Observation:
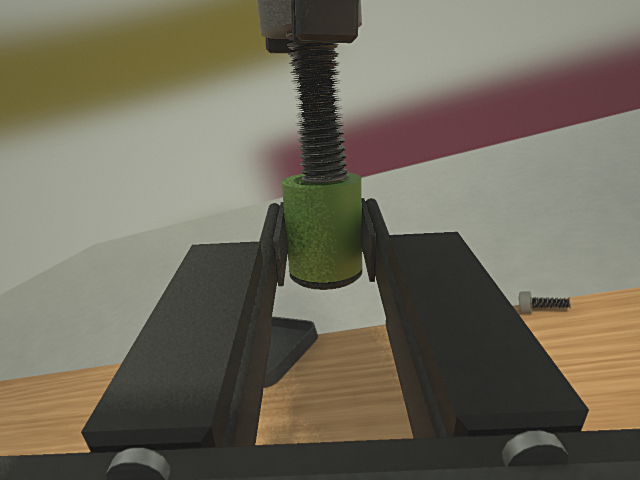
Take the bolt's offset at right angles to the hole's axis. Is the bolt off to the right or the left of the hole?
It's off to the right.
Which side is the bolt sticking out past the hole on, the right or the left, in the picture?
right
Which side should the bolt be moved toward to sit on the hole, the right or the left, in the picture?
left
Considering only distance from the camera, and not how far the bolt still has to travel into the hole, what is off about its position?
It is too close to the camera
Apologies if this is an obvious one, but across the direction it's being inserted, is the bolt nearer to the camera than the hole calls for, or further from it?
nearer
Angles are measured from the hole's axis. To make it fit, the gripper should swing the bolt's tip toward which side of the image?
Left
